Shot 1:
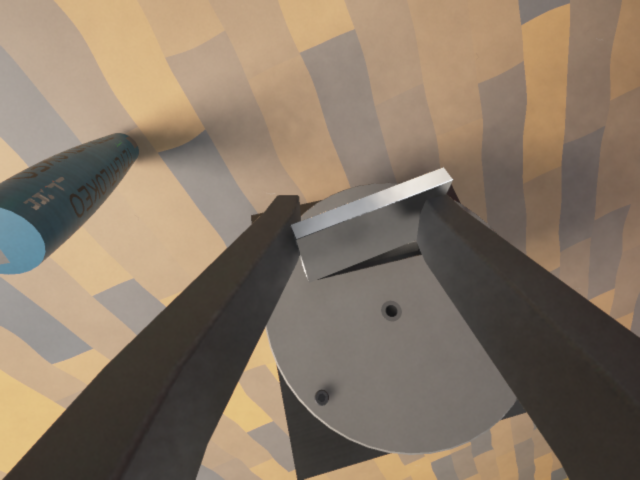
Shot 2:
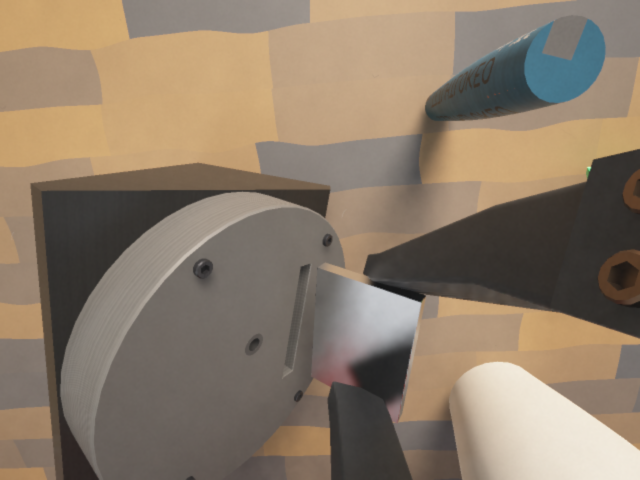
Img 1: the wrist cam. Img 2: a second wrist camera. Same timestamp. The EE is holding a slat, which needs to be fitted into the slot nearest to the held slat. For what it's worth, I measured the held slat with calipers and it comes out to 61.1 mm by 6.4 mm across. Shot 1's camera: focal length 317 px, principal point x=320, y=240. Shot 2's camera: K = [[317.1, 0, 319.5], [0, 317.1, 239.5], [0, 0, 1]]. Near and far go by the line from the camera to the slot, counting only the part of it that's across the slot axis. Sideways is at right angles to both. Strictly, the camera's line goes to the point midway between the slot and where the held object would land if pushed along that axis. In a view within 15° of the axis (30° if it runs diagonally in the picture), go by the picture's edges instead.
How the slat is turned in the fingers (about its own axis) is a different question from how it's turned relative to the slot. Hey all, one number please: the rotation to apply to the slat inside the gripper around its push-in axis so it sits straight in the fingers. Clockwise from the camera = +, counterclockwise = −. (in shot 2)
23°
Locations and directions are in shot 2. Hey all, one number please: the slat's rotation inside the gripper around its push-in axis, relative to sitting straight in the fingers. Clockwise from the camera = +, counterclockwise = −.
-23°
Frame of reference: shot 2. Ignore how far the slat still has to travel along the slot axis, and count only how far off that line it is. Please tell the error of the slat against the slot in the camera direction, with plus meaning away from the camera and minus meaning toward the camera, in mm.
-4 mm
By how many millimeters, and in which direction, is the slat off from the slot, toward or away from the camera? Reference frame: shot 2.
4 mm toward the camera
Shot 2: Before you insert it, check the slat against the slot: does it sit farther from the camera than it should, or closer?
Closer
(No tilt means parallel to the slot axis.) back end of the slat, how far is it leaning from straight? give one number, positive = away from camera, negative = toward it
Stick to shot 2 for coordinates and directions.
+2°
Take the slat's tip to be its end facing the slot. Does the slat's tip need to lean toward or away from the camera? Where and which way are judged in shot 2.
It needs to lean away from the camera.
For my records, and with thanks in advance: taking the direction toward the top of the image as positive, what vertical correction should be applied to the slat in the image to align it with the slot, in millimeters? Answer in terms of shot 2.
-5 mm
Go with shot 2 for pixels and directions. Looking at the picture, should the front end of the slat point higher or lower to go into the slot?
higher
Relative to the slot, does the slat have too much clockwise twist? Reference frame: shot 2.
No.
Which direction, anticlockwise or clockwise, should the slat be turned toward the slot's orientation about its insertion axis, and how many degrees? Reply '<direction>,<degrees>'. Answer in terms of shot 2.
clockwise,8
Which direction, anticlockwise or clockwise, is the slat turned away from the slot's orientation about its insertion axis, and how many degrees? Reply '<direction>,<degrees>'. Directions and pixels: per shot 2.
anticlockwise,8
